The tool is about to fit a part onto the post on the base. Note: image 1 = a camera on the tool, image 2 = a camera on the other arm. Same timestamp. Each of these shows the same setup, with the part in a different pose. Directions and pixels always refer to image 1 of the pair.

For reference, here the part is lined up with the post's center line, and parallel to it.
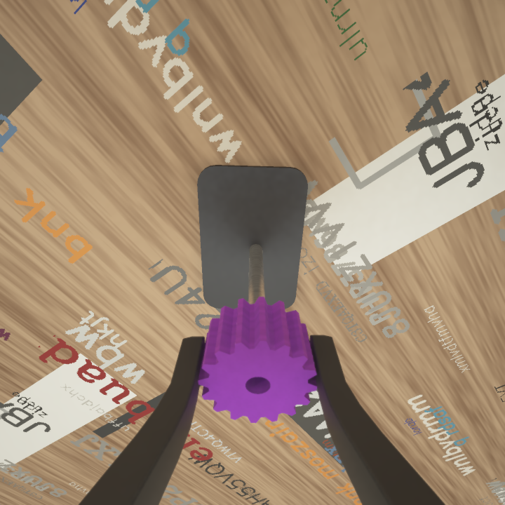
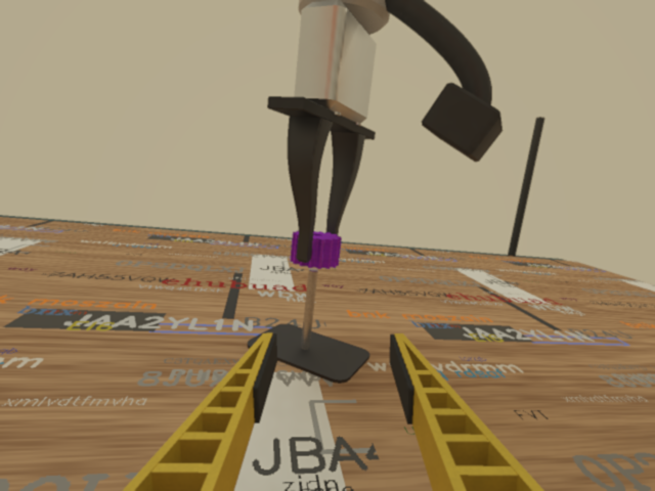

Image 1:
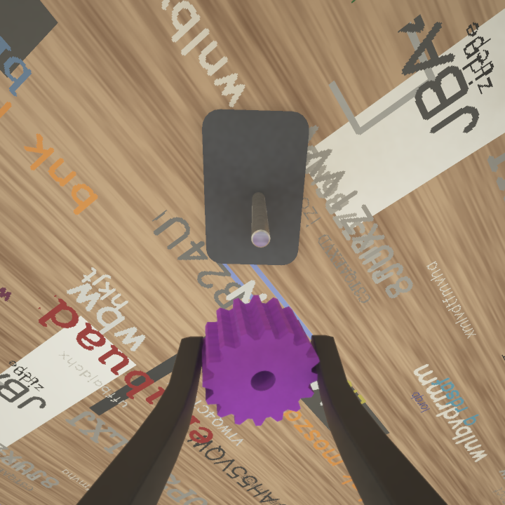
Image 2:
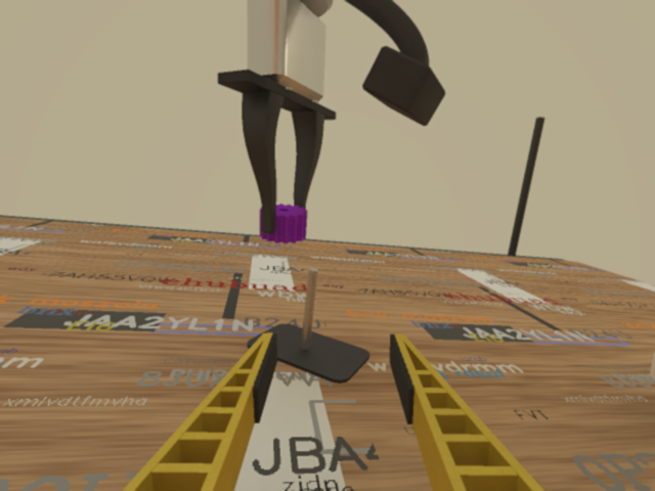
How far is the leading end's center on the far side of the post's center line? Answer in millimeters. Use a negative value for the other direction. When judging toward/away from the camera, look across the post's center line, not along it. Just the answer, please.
27.9
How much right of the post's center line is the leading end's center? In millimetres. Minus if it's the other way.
-3.3
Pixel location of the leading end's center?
(252, 339)

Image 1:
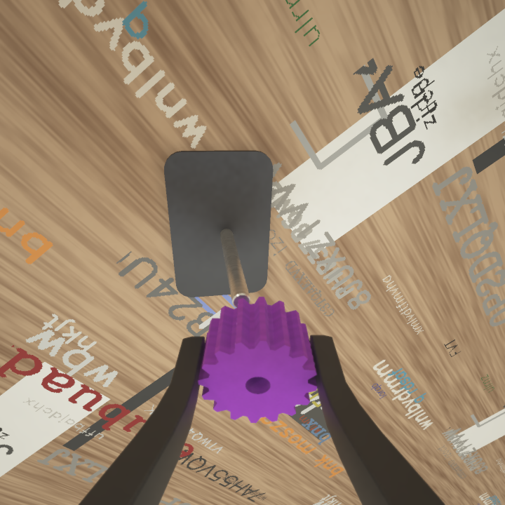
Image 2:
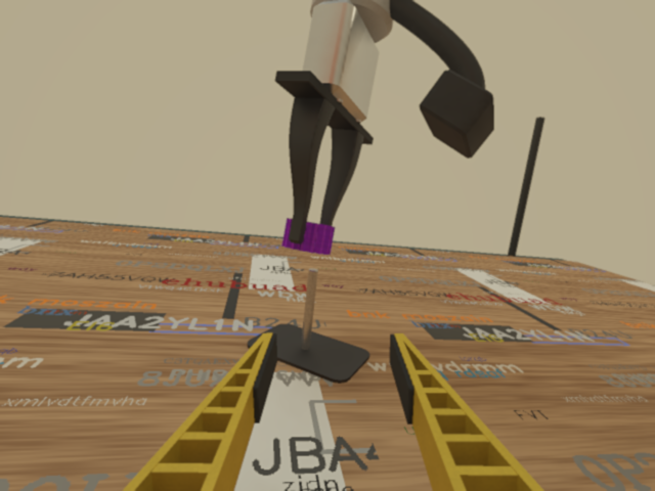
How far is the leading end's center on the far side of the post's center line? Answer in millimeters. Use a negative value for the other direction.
5.9
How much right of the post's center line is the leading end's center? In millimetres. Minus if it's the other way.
2.3
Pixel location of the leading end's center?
(257, 337)
